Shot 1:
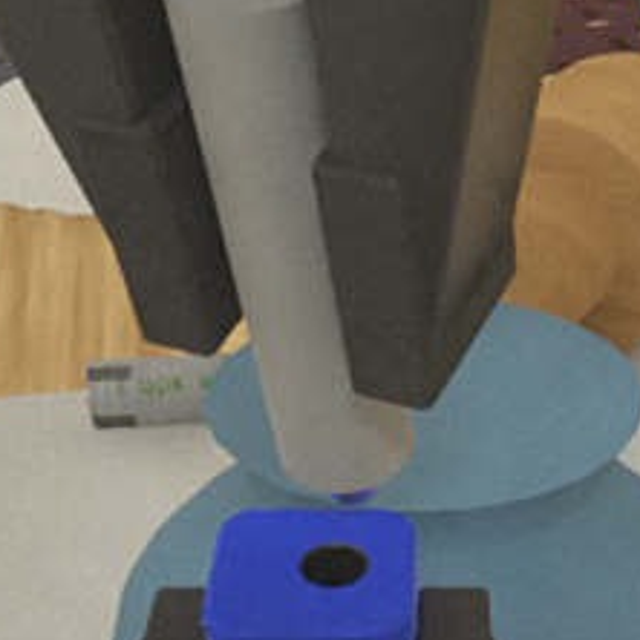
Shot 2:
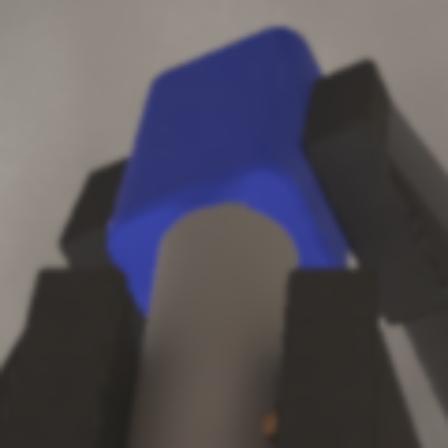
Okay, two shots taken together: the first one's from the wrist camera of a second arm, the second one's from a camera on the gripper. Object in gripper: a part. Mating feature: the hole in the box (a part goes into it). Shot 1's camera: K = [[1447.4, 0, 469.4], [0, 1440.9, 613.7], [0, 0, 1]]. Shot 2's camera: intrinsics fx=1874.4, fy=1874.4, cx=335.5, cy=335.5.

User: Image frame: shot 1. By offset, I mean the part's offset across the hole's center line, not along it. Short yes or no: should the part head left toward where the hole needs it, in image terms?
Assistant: Yes
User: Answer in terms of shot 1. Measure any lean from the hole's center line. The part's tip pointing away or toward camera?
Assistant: away
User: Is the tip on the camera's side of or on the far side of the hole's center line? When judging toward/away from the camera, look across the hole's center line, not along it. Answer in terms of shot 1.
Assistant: far side
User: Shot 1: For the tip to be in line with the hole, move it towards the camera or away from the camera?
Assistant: towards
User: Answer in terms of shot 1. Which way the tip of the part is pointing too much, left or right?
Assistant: It points too much to the right.
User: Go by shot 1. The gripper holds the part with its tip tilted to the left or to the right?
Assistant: The tip is tilted to the right.
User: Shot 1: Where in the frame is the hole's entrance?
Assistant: [334, 564]
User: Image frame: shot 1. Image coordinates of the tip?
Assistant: [354, 484]
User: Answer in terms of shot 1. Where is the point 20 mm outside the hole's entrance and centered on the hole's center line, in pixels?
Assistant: [318, 379]
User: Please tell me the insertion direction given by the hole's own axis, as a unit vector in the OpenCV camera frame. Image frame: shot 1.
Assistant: [0.00, 0.73, 0.69]
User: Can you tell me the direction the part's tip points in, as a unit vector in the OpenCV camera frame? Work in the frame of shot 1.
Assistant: [0.07, 0.62, 0.78]
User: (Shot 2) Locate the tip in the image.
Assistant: [233, 225]
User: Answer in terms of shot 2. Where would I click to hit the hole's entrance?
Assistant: [247, 262]
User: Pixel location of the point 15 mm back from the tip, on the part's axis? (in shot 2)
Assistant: [219, 337]
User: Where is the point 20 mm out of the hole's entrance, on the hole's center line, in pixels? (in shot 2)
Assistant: [231, 379]
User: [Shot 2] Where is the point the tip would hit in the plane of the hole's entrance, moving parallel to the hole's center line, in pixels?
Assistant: [236, 201]
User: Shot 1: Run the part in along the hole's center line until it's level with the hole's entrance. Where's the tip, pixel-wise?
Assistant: [357, 523]
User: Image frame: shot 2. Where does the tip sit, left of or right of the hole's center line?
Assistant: left
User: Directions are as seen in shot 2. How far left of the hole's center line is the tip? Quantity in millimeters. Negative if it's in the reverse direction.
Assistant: 2
